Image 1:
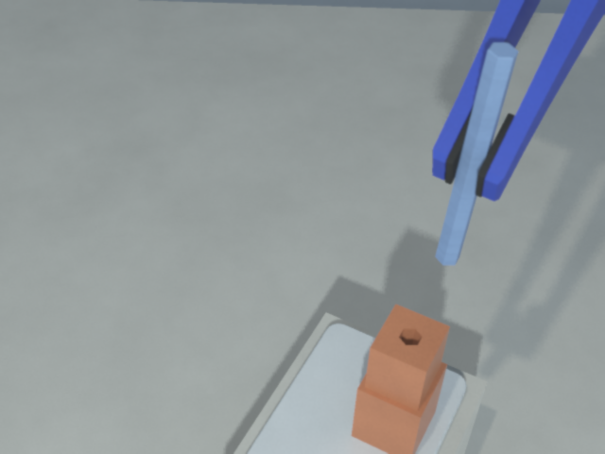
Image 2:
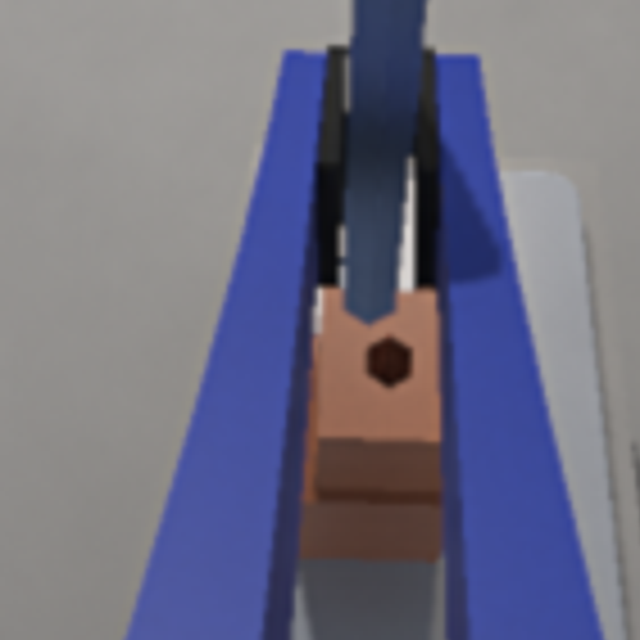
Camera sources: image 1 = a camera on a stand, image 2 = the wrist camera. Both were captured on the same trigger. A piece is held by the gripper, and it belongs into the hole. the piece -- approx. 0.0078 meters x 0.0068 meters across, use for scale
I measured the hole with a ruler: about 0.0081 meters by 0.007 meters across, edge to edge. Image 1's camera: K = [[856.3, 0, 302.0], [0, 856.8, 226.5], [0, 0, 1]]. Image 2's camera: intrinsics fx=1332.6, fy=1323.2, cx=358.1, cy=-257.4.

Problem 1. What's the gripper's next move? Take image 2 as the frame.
Shift the piece 4 mm right and 7 mm away from the camera. Then guide it straight in.
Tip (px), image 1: (447, 257)
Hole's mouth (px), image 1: (410, 336)
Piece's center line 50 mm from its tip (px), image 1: (479, 136)
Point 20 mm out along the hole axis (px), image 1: (417, 300)
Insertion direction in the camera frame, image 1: [-0.02, 0.69, 0.72]
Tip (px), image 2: (369, 296)
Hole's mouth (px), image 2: (389, 361)
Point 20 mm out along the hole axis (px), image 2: (399, 308)
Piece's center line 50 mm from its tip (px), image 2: (382, 93)
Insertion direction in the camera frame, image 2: [-0.05, 0.71, 0.71]
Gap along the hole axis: 38 mm
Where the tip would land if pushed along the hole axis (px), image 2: (354, 401)
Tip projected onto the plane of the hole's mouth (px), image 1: (431, 330)
